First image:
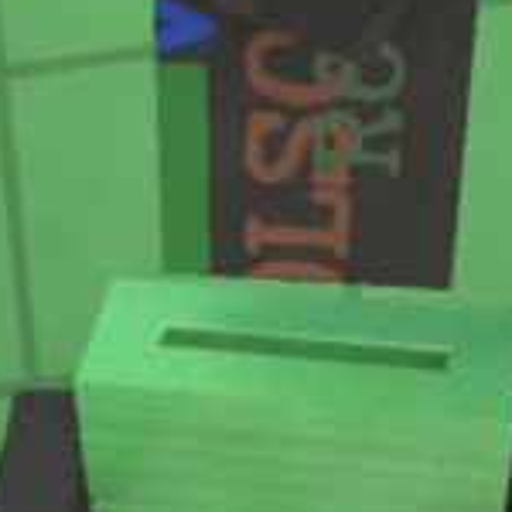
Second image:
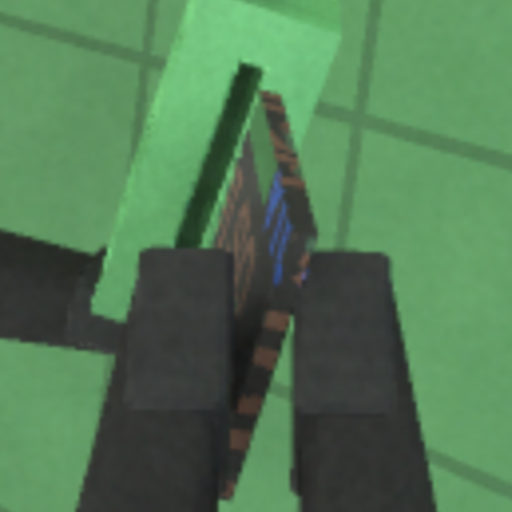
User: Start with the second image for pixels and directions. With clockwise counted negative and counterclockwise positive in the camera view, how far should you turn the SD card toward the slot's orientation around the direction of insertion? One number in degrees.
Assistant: -3°
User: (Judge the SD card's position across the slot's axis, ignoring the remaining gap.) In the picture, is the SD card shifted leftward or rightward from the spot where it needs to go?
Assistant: It's shifted rightward.
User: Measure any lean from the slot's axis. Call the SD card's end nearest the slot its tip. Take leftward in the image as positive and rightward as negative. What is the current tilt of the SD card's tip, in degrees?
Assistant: 6°
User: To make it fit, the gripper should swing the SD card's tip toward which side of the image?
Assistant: Right
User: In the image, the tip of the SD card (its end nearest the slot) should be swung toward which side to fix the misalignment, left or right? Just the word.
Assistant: right
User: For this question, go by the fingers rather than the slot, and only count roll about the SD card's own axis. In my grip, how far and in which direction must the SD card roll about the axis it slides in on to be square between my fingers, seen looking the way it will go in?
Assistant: 15° counterclockwise
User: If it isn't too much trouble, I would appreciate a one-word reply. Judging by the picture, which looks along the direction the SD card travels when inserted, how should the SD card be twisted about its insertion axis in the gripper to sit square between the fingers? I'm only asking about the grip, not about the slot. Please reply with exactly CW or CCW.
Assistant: CCW
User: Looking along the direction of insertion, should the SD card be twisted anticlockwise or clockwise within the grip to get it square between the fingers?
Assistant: anticlockwise
